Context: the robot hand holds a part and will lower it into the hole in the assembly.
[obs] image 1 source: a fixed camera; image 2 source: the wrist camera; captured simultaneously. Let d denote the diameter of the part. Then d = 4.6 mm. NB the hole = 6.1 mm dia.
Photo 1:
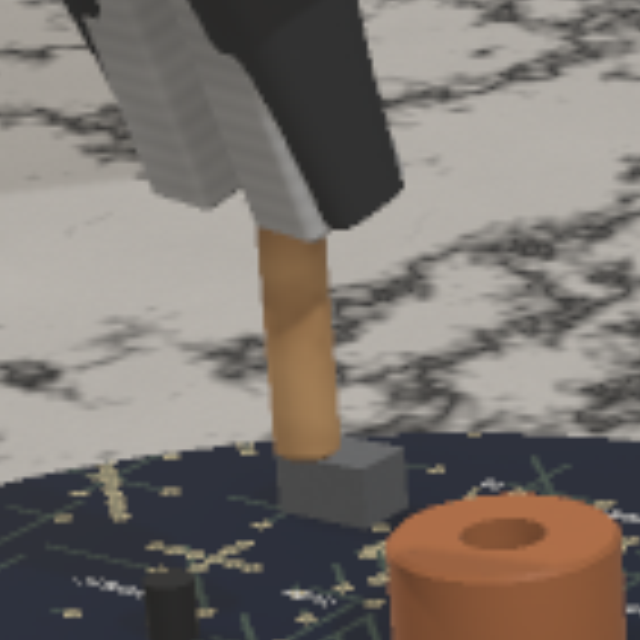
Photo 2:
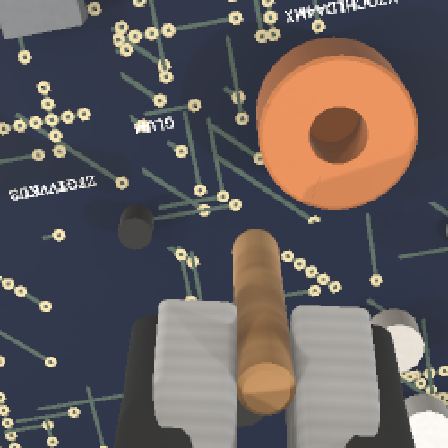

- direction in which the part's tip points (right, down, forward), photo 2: [0.00, -0.41, 0.91]

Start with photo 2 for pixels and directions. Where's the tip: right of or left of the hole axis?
left
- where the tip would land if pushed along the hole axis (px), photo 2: (253, 224)
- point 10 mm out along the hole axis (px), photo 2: (348, 165)

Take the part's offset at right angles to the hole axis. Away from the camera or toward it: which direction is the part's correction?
Toward the camera.

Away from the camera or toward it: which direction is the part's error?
Away from the camera.
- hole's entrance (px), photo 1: (503, 534)
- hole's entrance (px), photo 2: (338, 135)
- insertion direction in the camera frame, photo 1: [0.03, 0.91, 0.40]
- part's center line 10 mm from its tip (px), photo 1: (297, 314)

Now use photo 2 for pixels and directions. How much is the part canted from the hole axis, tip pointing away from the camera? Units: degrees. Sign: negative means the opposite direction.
0
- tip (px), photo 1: (308, 452)
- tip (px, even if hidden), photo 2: (255, 249)
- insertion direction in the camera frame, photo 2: [0.00, -0.41, 0.91]

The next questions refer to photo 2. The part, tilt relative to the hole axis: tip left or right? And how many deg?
0°
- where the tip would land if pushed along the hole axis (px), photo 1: (315, 546)
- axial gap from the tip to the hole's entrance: 0.007 m
